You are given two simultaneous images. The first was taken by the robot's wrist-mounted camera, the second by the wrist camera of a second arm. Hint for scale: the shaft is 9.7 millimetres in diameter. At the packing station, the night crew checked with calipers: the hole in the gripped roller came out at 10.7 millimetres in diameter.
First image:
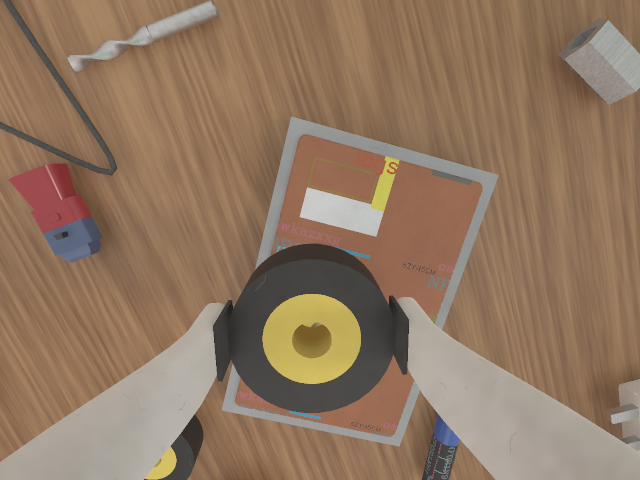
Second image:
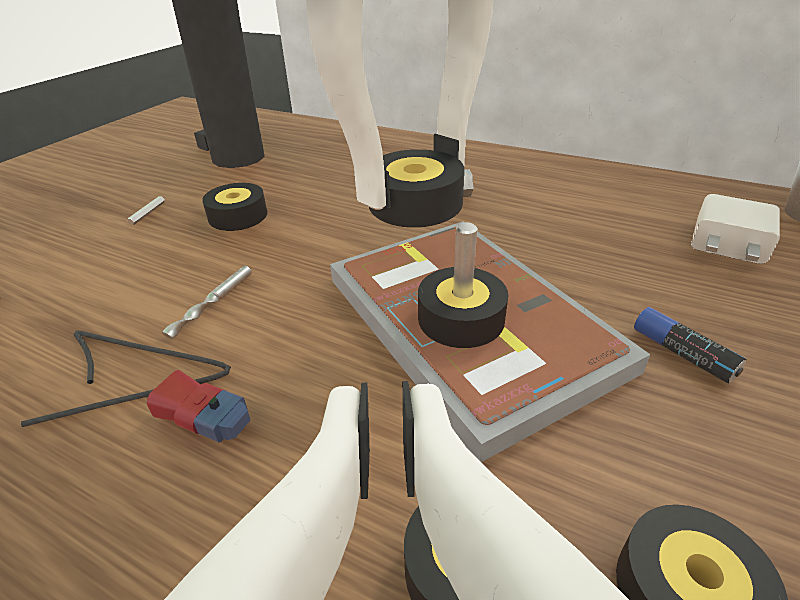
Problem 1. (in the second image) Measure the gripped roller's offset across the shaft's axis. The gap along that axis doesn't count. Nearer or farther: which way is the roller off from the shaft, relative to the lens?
Farther
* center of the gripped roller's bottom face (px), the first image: (312, 311)
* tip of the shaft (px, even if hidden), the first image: (325, 383)
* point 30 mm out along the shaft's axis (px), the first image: (331, 454)
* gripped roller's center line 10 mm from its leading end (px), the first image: (312, 326)
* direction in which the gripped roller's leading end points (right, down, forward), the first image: [-0.02, -0.22, 0.98]
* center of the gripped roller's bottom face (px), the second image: (415, 204)
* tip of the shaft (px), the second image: (466, 226)
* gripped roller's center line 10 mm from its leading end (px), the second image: (415, 185)
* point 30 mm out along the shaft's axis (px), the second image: (470, 163)
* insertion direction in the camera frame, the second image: [0.03, 0.79, 0.61]
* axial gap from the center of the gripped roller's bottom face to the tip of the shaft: 3.2 mm
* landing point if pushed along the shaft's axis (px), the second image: (415, 210)
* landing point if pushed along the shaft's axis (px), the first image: (312, 307)
